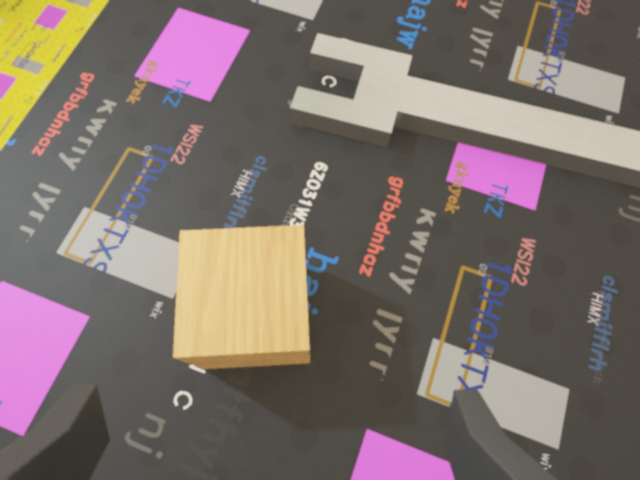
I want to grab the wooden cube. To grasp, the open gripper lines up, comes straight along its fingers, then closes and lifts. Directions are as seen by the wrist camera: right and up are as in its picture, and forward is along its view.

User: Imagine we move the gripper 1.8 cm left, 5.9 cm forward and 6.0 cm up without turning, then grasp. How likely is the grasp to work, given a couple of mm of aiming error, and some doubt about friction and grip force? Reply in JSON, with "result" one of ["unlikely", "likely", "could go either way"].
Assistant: {"result": "likely"}
